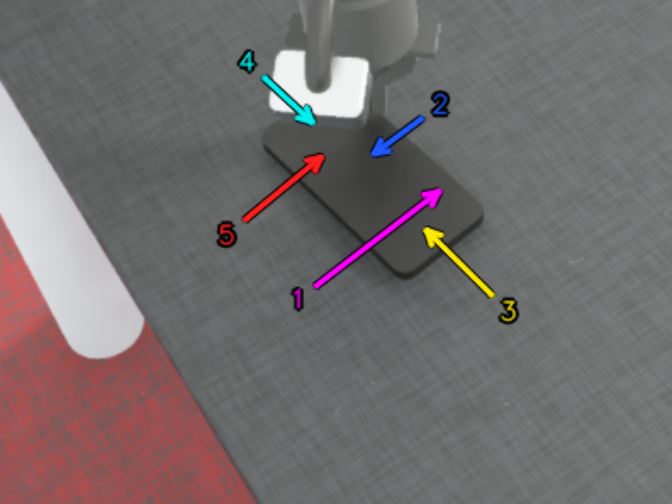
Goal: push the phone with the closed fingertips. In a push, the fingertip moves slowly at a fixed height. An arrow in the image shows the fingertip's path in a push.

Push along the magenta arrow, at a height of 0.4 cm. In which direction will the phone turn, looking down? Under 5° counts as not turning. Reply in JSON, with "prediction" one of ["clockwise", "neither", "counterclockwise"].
{"prediction": "counterclockwise"}
